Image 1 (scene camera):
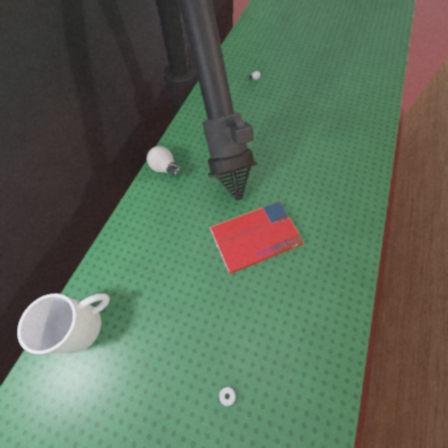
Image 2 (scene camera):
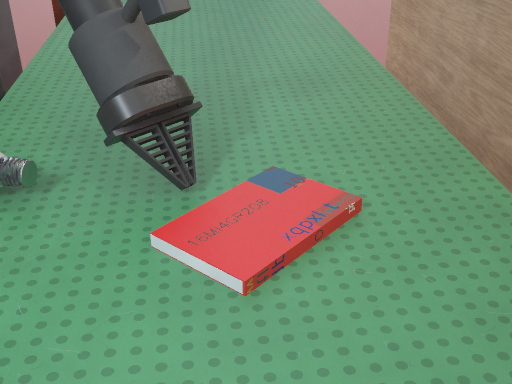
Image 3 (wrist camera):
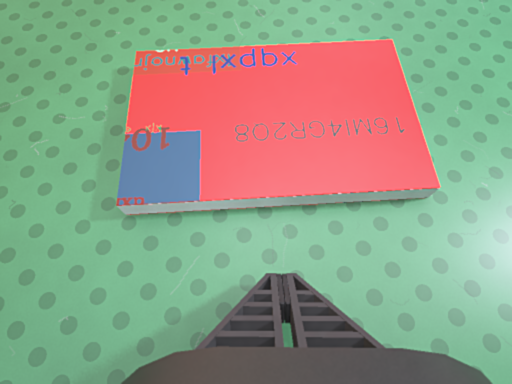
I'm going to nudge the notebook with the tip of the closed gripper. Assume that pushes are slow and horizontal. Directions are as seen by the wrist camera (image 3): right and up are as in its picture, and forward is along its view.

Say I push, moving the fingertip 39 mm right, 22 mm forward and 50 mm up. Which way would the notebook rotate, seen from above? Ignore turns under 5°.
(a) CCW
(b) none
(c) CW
a
